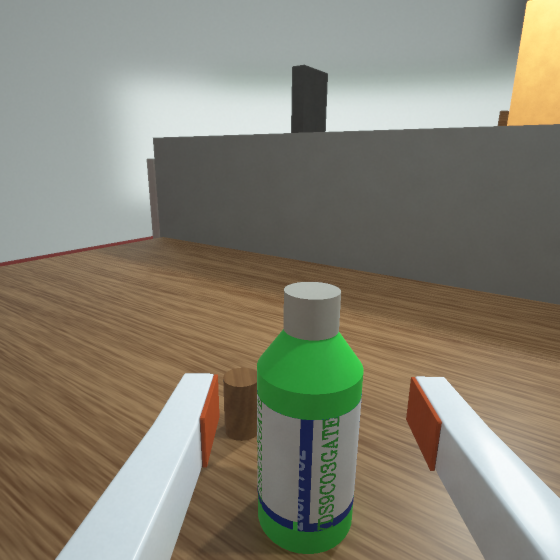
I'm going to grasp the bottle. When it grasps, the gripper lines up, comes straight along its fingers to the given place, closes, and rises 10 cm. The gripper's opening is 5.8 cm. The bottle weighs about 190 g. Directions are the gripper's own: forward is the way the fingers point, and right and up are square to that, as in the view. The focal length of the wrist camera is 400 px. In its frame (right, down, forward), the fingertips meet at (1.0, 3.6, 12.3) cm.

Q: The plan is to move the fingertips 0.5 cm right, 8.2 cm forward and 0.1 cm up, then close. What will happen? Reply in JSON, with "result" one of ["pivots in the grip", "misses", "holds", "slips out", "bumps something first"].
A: {"result": "holds"}

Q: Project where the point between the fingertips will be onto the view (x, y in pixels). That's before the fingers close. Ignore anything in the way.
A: (312, 302)

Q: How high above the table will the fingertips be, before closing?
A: 12.9 cm
